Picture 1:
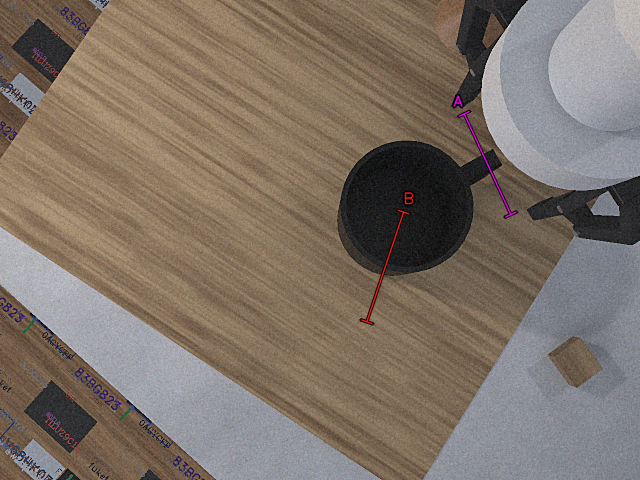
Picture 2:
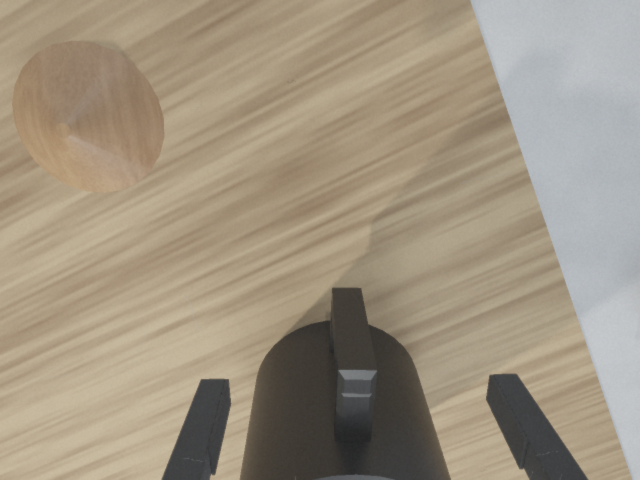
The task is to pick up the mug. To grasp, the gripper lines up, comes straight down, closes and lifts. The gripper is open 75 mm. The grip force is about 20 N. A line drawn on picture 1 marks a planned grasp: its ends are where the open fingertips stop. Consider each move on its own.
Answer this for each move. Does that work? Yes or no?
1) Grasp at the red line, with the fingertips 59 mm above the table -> Yes
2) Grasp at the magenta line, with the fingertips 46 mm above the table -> Yes
